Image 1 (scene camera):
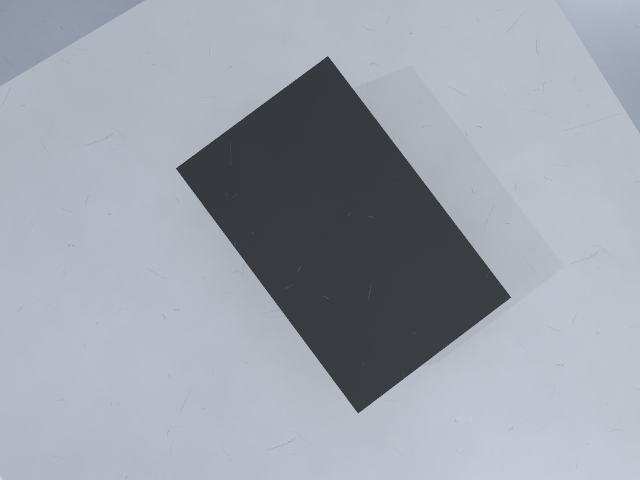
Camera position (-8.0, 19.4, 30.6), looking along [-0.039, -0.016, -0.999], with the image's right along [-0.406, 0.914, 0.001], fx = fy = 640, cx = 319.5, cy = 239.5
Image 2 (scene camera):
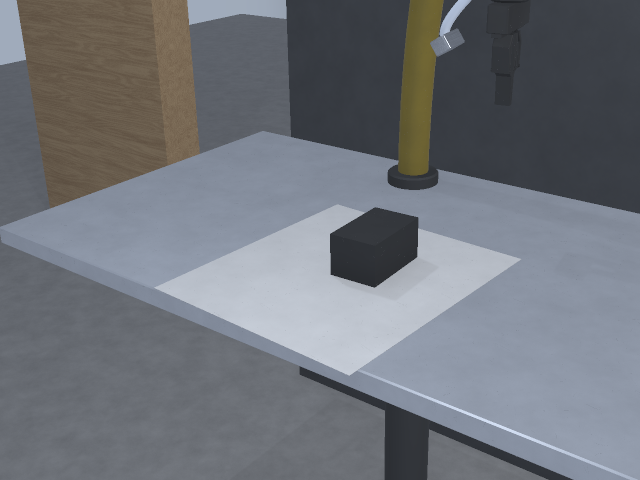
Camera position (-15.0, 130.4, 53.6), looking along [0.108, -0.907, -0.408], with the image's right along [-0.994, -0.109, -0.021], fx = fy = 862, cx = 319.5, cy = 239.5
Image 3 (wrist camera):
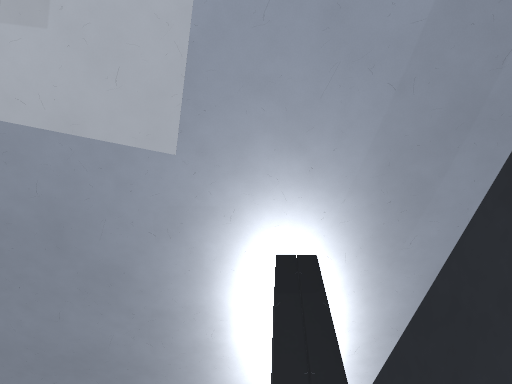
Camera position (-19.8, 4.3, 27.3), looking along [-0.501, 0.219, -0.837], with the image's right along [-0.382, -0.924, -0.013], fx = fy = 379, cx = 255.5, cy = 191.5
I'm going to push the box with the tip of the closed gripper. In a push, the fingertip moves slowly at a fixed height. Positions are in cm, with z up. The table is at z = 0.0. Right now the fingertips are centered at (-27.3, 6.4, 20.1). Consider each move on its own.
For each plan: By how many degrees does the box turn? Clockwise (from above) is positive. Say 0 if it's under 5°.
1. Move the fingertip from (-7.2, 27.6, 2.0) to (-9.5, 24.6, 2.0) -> -12
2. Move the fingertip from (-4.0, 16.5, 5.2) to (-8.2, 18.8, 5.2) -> 0
